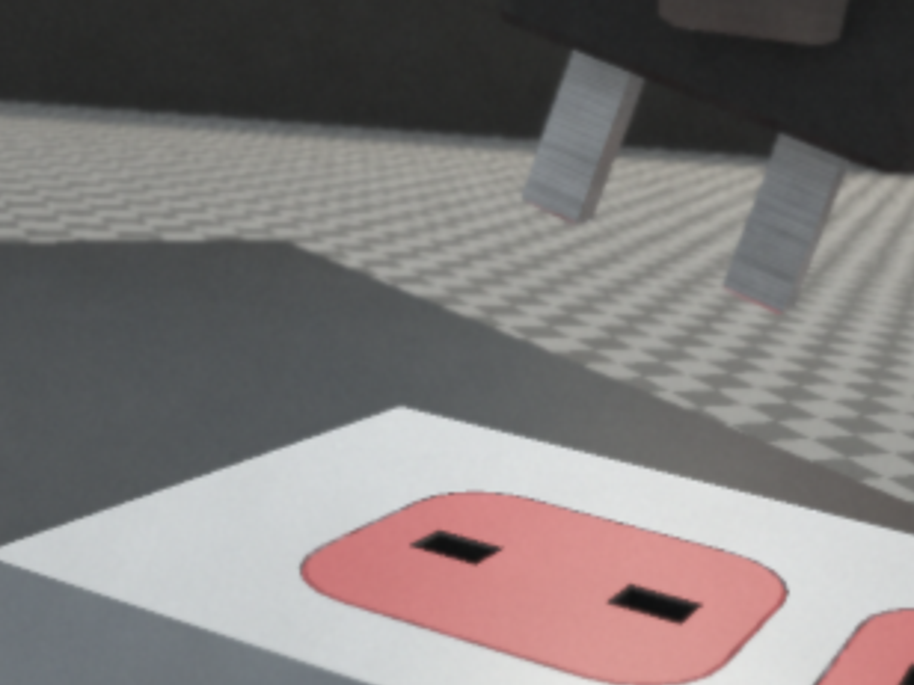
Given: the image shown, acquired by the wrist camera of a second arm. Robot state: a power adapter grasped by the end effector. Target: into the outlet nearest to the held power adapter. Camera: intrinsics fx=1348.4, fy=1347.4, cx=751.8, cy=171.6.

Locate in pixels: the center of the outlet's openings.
(552, 574)

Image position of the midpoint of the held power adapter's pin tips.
(653, 256)

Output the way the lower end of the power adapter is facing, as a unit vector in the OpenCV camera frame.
[-0.35, 0.93, 0.10]

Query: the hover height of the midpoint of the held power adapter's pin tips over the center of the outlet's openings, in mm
32.6 mm

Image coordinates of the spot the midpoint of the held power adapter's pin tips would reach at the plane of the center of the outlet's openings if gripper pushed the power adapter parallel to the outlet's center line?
(612, 582)

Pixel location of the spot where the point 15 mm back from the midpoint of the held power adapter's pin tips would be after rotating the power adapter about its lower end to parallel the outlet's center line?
(673, 101)

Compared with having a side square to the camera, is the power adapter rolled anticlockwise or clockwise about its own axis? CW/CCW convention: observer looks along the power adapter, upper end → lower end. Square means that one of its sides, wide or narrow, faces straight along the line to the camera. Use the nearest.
Clockwise

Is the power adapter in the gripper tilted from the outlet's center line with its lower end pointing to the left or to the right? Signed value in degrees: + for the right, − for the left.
-13

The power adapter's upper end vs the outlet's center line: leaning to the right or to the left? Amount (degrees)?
Right, 13°
